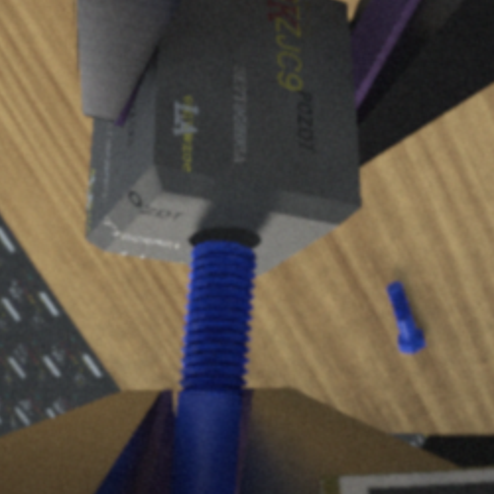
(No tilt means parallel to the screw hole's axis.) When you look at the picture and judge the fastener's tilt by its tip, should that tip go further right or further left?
The tip should go further left.
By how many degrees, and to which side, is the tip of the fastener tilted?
5.0° to the right
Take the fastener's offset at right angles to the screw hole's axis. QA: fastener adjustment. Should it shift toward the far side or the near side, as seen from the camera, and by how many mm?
Far side, 2.3 mm
